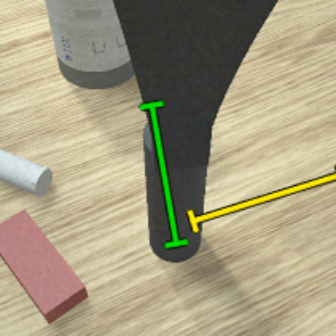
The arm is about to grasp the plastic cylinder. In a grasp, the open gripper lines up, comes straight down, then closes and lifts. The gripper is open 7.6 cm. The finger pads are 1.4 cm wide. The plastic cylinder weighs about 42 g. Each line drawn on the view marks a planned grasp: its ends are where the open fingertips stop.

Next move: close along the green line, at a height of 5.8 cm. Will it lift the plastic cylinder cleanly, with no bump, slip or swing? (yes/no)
yes
